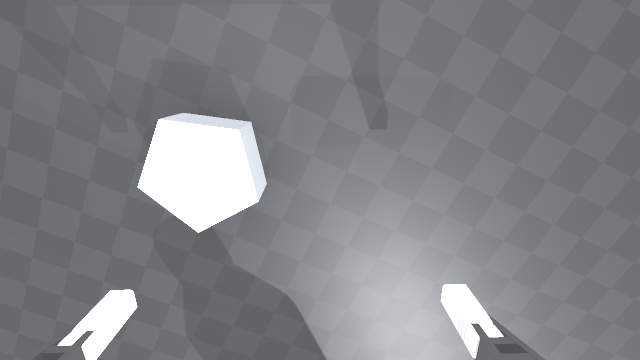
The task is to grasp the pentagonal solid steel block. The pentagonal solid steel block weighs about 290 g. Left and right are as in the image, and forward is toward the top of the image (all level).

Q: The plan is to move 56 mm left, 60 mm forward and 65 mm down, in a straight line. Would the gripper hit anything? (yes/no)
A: yes
